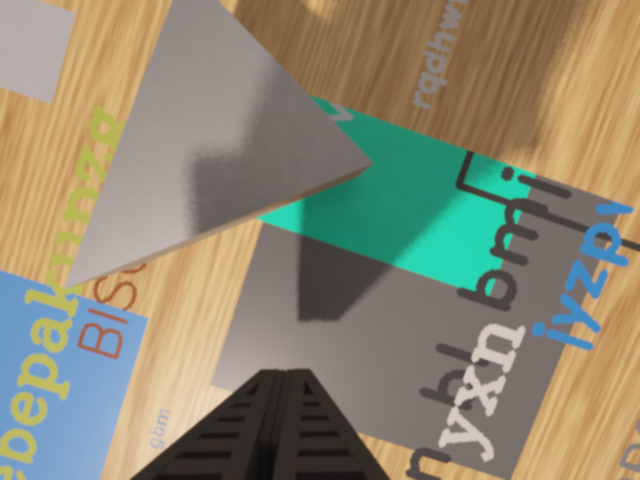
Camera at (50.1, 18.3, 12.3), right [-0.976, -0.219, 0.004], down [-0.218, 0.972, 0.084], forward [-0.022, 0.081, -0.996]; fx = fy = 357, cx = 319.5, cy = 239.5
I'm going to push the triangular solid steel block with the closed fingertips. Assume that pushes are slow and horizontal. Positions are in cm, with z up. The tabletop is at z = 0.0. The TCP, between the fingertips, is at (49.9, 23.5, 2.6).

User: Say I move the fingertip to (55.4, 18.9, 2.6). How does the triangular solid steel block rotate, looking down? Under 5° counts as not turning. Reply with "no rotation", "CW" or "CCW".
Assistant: CW
